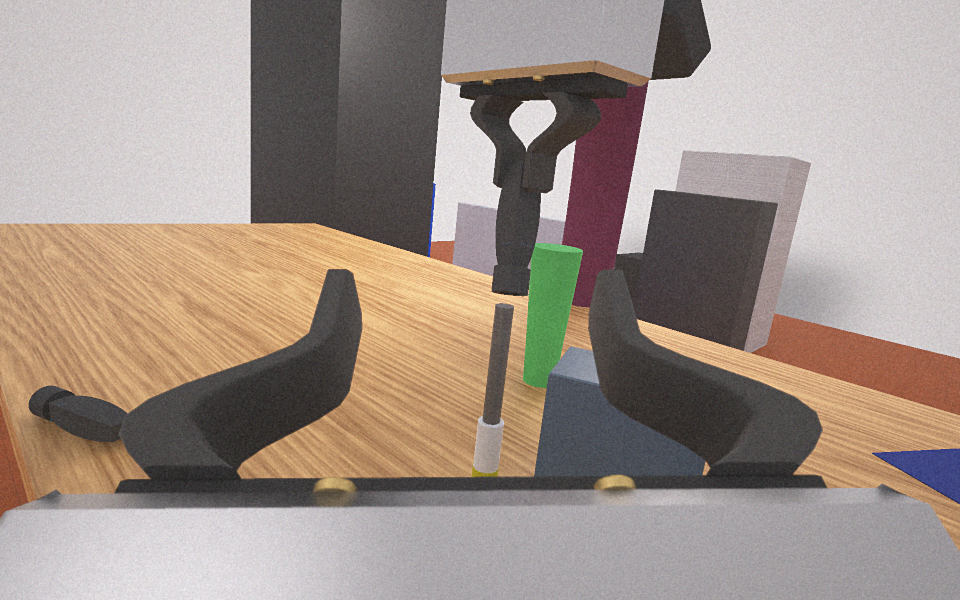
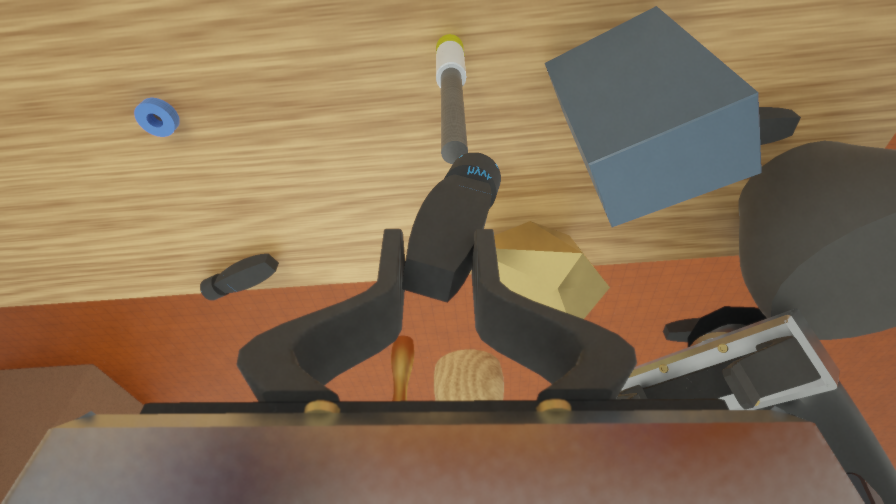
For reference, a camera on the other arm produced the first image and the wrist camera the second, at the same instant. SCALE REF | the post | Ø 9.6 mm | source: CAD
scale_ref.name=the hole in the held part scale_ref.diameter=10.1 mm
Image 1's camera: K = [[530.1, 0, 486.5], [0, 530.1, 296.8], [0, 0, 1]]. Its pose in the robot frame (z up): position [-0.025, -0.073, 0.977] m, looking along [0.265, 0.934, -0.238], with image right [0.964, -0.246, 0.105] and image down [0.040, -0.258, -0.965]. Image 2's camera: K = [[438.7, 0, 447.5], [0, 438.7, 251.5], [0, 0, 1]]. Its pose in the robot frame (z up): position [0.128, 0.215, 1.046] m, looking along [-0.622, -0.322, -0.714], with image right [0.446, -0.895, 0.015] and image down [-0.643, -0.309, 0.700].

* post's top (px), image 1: (504, 305)
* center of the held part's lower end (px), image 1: (509, 293)
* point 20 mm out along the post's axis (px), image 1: (509, 266)
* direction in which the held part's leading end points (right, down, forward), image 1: [-0.11, 0.99, -0.09]
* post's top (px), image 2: (454, 152)
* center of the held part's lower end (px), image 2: (475, 177)
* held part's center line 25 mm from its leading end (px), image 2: (461, 207)
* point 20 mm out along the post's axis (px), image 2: (456, 186)
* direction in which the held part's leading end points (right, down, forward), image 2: [0.22, -0.51, 0.83]
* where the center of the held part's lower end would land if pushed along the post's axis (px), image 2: (473, 163)
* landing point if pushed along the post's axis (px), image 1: (507, 310)

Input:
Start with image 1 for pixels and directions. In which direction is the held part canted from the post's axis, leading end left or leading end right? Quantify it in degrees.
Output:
right, 0.6 degrees

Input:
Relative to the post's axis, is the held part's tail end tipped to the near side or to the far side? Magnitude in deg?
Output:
far side, 18.8 degrees

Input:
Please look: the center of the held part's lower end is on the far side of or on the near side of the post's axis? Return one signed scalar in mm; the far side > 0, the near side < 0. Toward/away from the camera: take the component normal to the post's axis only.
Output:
-8.2

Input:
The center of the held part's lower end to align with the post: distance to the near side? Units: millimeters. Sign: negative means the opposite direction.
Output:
-8.2

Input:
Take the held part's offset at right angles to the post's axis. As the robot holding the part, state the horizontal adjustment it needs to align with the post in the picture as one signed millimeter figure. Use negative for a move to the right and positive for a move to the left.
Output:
+1.7 mm

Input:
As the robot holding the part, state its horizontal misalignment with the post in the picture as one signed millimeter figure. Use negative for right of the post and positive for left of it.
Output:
-1.7 mm

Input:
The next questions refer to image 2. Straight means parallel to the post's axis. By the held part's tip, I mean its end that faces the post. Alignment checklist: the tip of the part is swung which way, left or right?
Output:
right

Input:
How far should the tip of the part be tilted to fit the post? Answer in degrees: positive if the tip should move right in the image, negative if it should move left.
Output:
-12.5°

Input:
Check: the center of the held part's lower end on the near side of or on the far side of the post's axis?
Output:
far side
